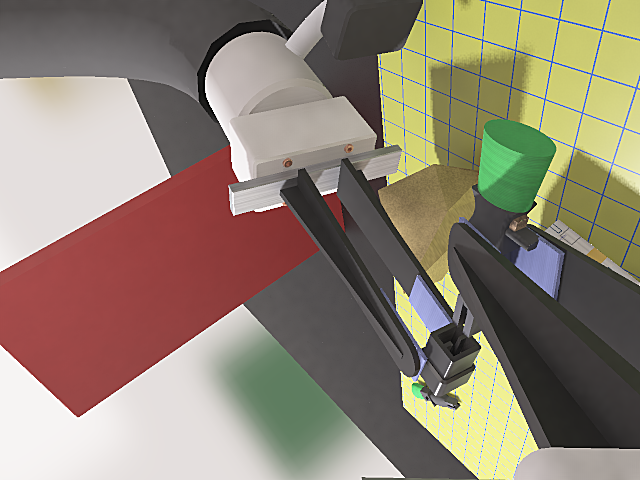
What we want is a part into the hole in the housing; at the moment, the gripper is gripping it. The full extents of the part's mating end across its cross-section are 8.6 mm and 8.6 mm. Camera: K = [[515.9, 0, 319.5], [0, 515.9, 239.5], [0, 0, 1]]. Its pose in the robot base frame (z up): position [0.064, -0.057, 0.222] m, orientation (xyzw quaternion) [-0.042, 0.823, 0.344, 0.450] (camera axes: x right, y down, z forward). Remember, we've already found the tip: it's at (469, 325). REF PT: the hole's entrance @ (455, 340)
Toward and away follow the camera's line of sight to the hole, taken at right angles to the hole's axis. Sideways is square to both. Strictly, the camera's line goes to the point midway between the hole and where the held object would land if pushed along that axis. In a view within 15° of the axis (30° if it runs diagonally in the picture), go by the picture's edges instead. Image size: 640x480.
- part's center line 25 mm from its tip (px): (482, 274)
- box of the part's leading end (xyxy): [452, 314, 486, 336]
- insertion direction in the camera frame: [-0.06, 0.68, 0.73]
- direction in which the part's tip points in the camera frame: [0.02, 0.76, 0.65]
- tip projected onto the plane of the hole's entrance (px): (462, 338)
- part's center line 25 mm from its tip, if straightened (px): (490, 280)

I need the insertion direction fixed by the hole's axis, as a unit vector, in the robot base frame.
[0.30, 0.94, 0.15]

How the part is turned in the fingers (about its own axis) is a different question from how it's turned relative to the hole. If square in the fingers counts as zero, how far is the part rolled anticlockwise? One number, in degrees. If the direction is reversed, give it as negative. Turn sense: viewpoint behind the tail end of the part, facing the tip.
+30

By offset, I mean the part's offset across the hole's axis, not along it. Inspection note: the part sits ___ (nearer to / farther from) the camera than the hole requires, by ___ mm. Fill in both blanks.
Farther from, 2.2 mm

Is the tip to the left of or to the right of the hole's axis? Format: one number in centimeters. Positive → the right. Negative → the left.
+0.19

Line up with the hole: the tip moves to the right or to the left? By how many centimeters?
0.19 cm left

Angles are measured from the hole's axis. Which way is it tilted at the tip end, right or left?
right

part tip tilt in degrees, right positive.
7

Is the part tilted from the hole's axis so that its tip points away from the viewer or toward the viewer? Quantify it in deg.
3° toward

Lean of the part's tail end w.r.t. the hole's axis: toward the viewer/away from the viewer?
away

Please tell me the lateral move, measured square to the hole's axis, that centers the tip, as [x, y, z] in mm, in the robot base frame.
[0.9, -0.7, 2.6]

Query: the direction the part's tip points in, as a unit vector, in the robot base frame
[0.17, 0.97, 0.16]

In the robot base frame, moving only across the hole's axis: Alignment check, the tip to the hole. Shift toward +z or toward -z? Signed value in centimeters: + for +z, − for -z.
+0.26
